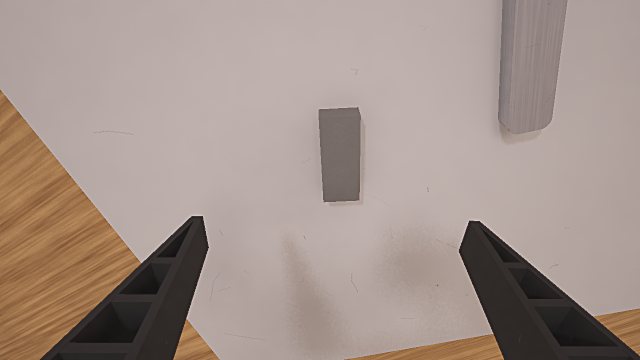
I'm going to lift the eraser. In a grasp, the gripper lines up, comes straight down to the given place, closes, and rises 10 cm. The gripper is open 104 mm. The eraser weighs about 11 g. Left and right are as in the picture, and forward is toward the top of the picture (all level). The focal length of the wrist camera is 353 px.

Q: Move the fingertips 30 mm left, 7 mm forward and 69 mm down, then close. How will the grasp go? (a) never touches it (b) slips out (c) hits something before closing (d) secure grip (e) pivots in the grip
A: d

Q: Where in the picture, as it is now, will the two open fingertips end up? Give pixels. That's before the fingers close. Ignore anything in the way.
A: (182, 138) and (369, 143)

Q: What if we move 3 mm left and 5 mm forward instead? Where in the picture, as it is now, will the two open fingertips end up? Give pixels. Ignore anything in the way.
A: (197, 222) and (460, 227)

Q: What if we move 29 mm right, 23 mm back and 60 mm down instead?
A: (290, 191) and (467, 194)

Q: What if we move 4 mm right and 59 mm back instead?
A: (236, 323) and (445, 325)

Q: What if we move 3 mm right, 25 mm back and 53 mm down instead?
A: (243, 201) and (426, 205)

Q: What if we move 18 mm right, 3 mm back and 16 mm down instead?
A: (256, 212) and (488, 216)

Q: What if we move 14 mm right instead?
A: (241, 231) and (497, 236)

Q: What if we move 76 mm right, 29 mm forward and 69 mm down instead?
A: (376, 99) and (572, 105)
